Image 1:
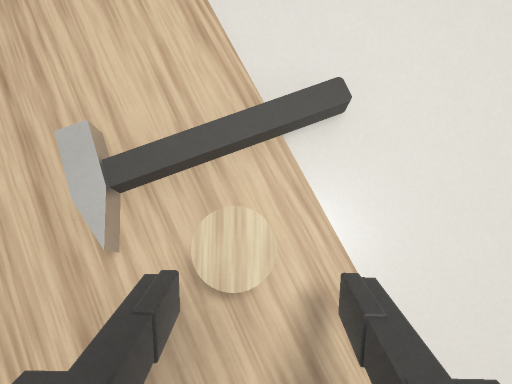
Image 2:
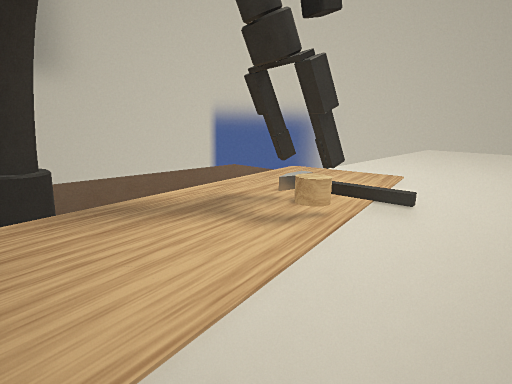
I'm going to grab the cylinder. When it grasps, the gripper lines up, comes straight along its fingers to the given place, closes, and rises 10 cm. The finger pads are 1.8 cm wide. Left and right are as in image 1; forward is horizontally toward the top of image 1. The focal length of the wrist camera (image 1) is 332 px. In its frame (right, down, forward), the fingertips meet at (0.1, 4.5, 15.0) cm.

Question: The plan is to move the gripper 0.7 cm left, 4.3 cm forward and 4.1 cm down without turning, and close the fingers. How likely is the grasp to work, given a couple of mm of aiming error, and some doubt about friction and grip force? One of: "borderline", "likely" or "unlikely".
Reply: likely
